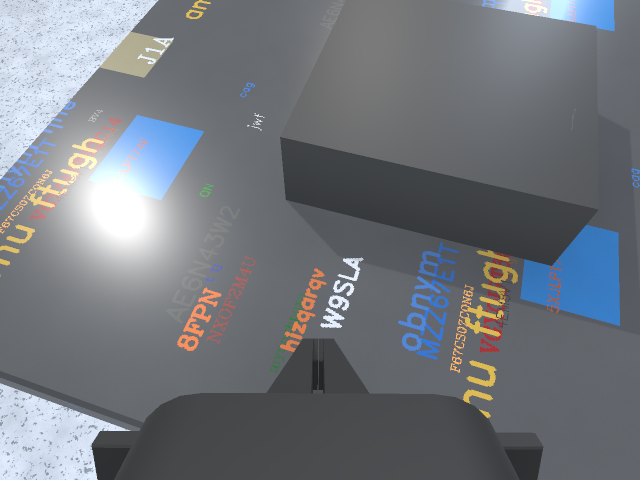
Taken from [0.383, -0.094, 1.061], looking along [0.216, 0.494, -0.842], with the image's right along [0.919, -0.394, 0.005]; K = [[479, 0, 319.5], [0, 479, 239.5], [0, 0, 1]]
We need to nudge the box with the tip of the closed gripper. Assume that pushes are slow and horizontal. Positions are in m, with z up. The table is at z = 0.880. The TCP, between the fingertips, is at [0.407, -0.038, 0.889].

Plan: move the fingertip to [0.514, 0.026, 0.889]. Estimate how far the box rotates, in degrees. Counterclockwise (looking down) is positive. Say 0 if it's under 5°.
20
